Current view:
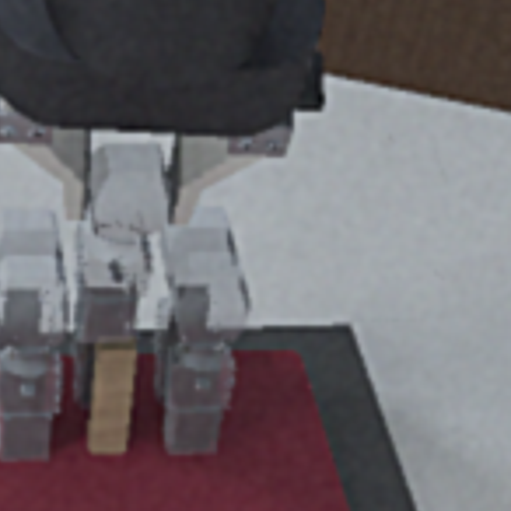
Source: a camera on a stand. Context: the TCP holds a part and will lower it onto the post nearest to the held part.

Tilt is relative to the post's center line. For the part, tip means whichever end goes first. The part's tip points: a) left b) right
a

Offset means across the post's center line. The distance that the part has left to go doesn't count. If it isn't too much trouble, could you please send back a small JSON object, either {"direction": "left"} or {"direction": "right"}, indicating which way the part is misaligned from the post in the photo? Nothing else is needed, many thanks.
{"direction": "left"}

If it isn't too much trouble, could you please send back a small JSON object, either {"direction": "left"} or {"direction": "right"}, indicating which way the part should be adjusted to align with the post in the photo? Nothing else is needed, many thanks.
{"direction": "right"}

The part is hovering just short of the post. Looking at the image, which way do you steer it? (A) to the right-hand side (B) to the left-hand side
A

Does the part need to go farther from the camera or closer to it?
Farther from the camera, by 4.4 mm.

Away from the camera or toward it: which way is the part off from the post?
toward

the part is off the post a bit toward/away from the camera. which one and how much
toward, 4.4 mm

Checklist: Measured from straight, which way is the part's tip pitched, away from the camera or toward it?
The tip is pitched 11° away from the camera.

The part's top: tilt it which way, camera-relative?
Away from the camera.

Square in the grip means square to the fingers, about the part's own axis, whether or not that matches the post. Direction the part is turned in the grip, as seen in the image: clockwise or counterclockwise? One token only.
counterclockwise
